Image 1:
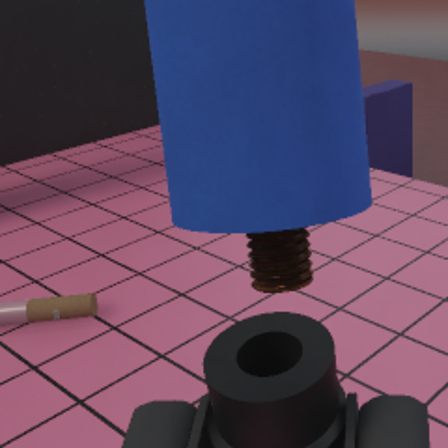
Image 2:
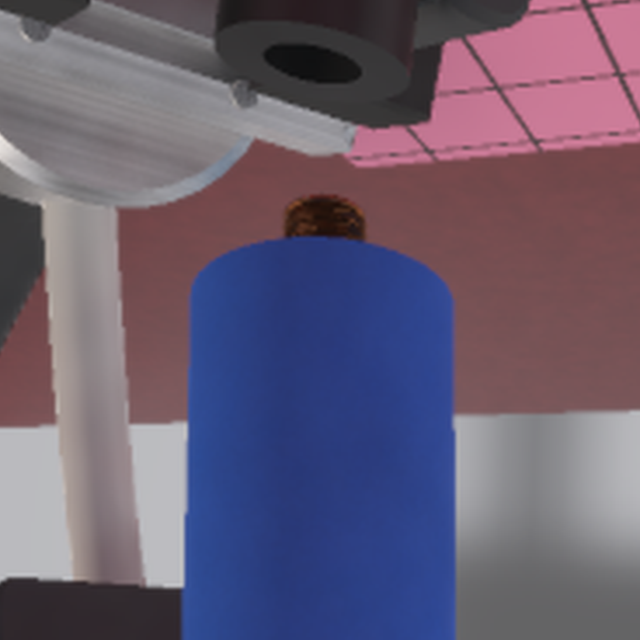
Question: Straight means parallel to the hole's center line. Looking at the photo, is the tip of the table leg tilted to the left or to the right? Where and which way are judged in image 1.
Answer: To the left.

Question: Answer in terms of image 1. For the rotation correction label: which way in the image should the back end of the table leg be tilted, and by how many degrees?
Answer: Left, 2°

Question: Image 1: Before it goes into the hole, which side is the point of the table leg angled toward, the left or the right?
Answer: It's angled toward the left.

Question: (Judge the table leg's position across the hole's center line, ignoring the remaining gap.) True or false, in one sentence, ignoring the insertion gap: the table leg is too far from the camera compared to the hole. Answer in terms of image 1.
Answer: False, it is not too far from the camera.

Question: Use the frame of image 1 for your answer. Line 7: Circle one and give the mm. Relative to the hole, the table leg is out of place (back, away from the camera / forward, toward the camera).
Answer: Forward, toward the camera, 2.7 mm

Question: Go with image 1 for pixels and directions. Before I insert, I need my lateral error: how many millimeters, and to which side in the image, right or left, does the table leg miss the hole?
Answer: 3.7 mm, right

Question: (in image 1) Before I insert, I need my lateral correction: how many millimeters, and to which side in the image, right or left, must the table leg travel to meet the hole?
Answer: 3.7 mm, left

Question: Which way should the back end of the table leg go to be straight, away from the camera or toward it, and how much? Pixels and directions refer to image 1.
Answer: Toward the camera, 19 degrees.
